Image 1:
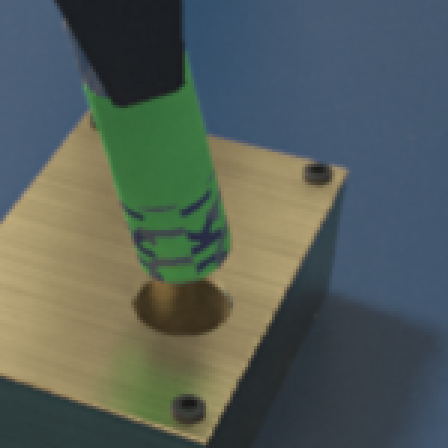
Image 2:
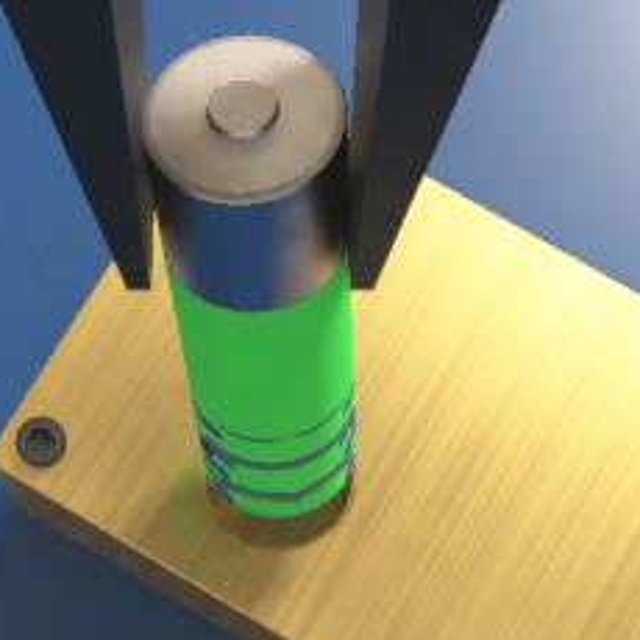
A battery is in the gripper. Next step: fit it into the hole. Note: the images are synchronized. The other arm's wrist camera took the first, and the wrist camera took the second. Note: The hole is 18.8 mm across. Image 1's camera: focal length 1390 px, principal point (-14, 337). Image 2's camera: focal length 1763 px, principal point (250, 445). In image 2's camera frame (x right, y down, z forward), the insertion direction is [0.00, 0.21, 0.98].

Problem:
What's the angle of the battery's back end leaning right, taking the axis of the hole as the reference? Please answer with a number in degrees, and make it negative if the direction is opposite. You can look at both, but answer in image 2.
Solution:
-4
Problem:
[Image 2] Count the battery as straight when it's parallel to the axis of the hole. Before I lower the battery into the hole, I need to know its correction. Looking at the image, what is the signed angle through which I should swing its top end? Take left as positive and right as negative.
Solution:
-4°
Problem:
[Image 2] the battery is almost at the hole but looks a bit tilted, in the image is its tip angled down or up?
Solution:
its tip is angled down.
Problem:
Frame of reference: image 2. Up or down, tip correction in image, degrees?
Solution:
Up 15°
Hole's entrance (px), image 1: (182, 301)
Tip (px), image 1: (185, 249)
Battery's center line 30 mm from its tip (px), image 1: (153, 135)
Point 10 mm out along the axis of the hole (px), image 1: (184, 264)
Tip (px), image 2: (279, 450)
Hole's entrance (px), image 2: (278, 473)
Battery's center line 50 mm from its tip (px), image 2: (253, 212)
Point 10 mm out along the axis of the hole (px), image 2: (280, 457)
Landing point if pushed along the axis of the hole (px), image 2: (277, 472)
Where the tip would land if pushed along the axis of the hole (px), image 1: (181, 302)
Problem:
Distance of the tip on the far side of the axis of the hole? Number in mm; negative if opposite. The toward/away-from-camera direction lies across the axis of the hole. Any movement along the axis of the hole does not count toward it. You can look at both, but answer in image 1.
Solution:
-0.2
